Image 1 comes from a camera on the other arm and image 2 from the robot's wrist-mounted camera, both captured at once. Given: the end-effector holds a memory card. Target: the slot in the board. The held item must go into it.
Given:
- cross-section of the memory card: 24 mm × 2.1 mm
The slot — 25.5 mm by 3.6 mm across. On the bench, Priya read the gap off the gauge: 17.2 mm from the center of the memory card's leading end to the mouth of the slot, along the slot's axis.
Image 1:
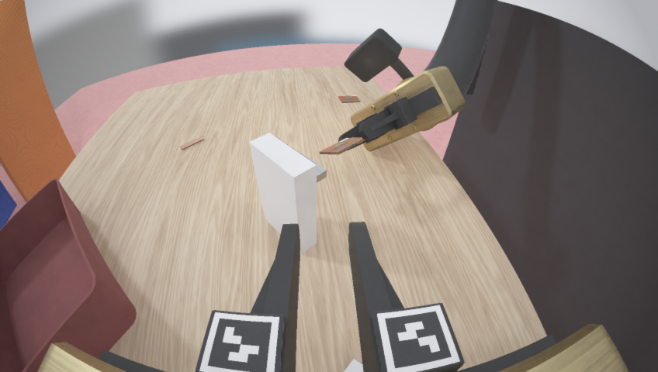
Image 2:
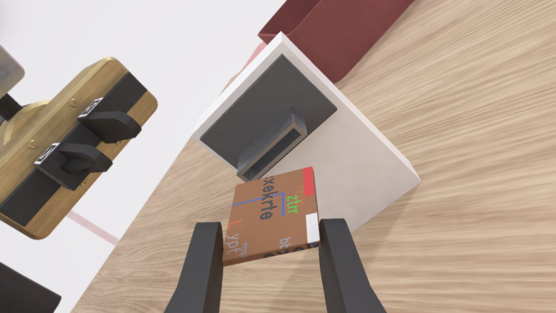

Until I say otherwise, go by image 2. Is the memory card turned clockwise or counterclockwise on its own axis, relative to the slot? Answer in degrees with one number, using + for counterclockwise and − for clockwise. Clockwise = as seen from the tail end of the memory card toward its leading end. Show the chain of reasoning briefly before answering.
Across its leading end, its midline runs from (237, 187) to (312, 168)
Matched to the slot, that would run from (247, 200) to (303, 153)
So it's rolled about 28° clockwise
Answer: -28
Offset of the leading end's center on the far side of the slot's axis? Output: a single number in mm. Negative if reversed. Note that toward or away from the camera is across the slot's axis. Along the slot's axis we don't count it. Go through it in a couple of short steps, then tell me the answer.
Image 2: leading end at (274, 178), slot at (270, 155)
Image 1: leading end at (328, 153), slot at (313, 164)
Let g be the gap along the axis, d the offset away from image 2's camera, and s the offset to the right in image 2
s ≈ 1.2 mm
In image 2 it looks 6.9 mm out along the axis: 0.49 g + 0.87 d - 0.01 s = 6.9
In image 1 it looks 14.2 mm out along the axis: 0.86 g - 0.52 s = 14.2
Solving: g = 17.2 mm, d = -1.8 mm
Answer: -1.8
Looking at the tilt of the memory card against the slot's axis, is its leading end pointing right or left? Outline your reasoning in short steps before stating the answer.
Leading end at (274, 178)
30 mm back along its center line: (270, 248)
If it were straight, that would be at (275, 246)
The difference has a component of 4.5 px left
At about 4.24 px/mm, that's 4.5 / 4.24 = 1.1 mm
Its tail end leans asin(1.1 / 30) = 2° that way, so its leading end points right
Answer: right
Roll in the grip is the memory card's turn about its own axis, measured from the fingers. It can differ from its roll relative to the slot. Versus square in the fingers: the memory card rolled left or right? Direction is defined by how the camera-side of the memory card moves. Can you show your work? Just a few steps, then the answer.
Across its leading end, its midline runs from (237, 187) to (312, 168)
Square in the fingers, that would run from (235, 177) to (314, 178)
So it's rolled about 17° left
Answer: left
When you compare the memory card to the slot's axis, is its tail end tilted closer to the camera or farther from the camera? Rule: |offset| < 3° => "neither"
neither
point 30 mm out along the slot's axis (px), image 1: (341, 148)
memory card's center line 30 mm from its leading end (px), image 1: (355, 139)
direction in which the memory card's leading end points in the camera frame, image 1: [-0.75, 0.45, -0.49]
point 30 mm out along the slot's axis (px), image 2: (270, 208)
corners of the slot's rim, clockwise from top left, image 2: (242, 174), (293, 127), (301, 134), (249, 180)
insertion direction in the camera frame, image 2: [-0.01, -0.49, 0.87]
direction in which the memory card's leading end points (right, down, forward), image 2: [0.03, -0.50, 0.86]
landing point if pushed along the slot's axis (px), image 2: (274, 151)
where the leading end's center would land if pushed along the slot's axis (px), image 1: (311, 162)
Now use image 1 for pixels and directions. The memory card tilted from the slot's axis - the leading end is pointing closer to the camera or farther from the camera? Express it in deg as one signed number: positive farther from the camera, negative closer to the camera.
2
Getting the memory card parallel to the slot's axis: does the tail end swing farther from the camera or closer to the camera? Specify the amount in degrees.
farther, 2°
